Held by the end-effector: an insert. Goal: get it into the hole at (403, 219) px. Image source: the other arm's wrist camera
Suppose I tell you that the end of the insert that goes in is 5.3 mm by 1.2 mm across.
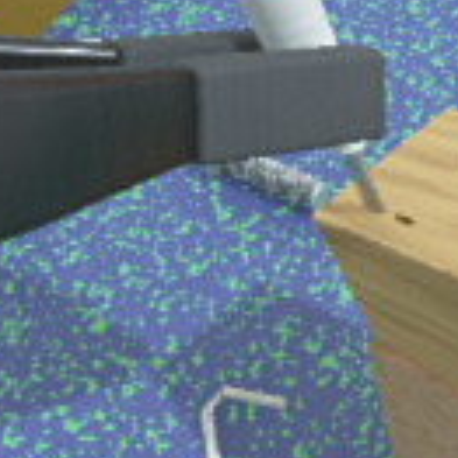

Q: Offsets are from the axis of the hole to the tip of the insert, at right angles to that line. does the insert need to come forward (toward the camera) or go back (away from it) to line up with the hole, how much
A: forward, 6 mm
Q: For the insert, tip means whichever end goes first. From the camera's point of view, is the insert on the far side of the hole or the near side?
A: The far side
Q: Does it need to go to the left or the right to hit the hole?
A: right
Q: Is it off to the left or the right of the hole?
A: left
